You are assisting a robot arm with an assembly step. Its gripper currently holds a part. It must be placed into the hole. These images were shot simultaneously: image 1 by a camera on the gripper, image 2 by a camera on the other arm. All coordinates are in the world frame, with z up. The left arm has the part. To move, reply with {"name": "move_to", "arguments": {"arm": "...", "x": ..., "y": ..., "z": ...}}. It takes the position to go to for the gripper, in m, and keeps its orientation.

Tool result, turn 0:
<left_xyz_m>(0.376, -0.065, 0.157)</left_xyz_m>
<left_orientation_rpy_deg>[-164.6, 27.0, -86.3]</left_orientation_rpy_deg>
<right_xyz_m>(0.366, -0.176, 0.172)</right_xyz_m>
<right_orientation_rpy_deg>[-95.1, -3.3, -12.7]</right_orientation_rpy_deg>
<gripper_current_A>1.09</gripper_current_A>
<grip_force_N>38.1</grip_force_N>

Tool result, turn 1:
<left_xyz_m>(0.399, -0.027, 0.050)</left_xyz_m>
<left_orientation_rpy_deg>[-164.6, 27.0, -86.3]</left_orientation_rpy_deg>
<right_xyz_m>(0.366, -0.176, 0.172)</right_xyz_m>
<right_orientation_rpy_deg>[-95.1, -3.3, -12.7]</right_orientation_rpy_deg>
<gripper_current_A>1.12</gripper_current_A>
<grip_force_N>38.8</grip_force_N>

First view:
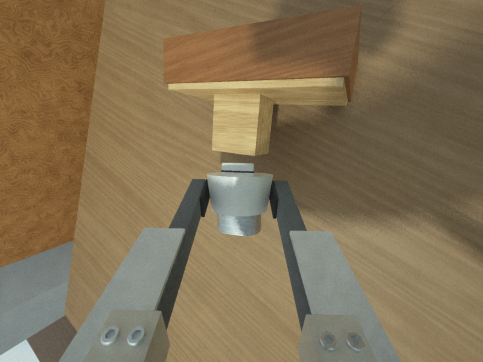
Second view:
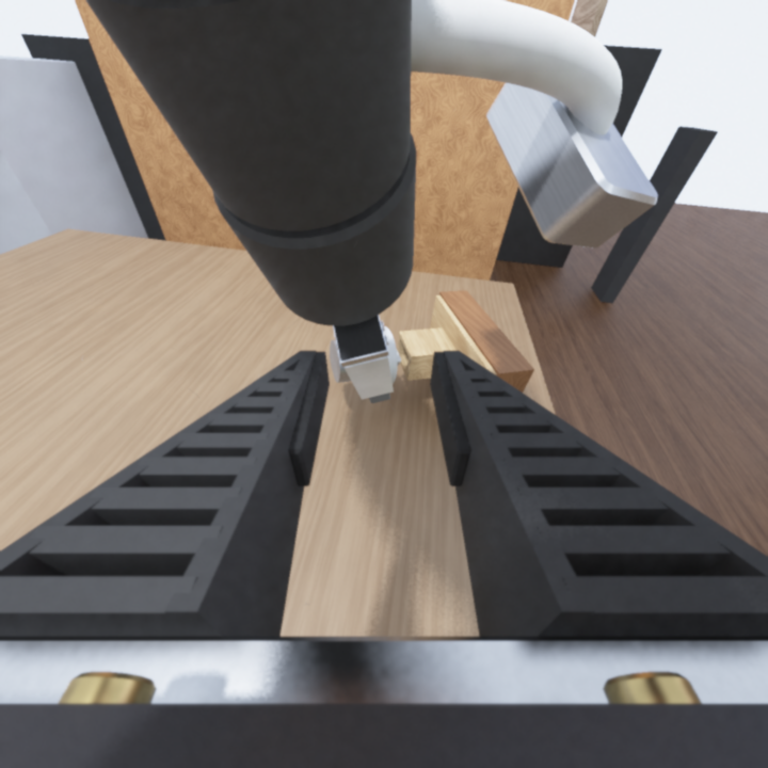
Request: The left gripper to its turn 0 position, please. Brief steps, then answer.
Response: Now at (0.399, -0.027, 0.050)
Move by (-0.023, -0.038, 0.107)
x: 0.399 - 0.023 = 0.376
y: -0.027 - 0.038 = -0.065
z: 0.050 + 0.107 = 0.157
Answer: {"name": "move_to", "arguments": {"arm": "left", "x": 0.376, "y": -0.065, "z": 0.157}}
